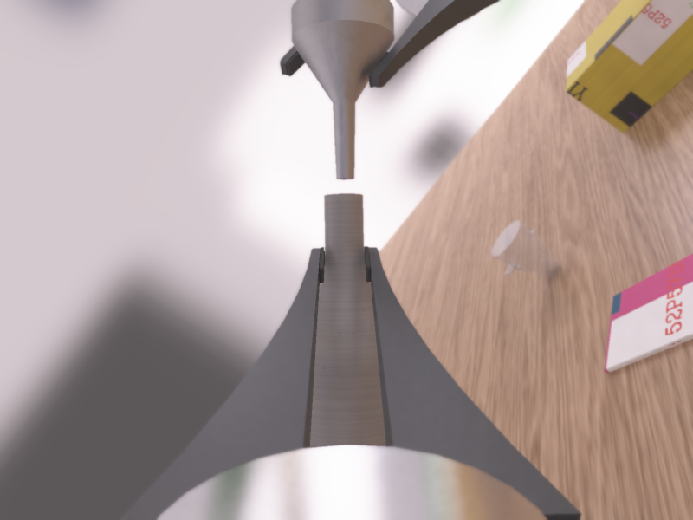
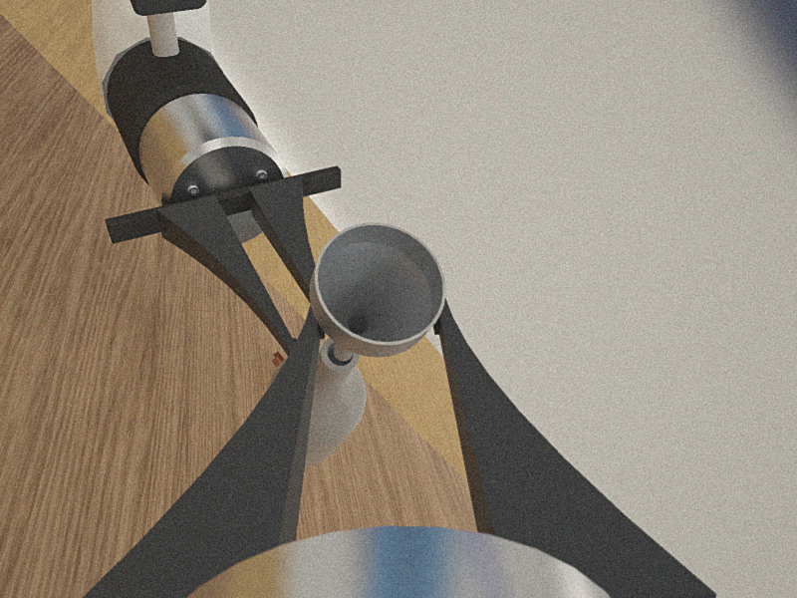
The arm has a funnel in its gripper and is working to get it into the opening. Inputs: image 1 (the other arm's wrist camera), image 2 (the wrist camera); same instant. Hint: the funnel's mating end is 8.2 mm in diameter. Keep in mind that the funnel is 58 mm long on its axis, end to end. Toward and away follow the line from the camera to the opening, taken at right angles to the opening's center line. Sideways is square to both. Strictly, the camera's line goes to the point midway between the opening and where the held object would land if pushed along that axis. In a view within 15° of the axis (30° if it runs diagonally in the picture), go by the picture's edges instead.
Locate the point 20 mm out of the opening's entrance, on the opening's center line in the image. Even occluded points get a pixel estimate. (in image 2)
[351, 333]
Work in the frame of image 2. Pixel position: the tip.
[342, 352]
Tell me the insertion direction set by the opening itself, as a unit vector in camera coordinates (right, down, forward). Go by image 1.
[0.02, 1.00, 0.02]
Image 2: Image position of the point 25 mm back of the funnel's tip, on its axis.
[357, 326]
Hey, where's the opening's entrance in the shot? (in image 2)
[340, 353]
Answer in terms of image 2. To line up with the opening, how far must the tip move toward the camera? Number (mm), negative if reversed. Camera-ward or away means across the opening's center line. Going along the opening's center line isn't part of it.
-1.5
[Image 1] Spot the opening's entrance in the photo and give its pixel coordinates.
[343, 195]
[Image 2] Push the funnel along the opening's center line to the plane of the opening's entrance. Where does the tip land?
[339, 357]
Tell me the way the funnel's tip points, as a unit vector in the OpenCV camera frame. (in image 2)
[-0.26, 0.40, 0.88]
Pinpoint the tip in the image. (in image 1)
[345, 178]
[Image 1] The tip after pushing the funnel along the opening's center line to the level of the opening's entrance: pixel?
[345, 195]
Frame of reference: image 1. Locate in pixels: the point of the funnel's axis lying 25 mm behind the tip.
[344, 107]
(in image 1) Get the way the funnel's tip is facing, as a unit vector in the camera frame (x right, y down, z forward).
[0.02, 1.00, 0.02]
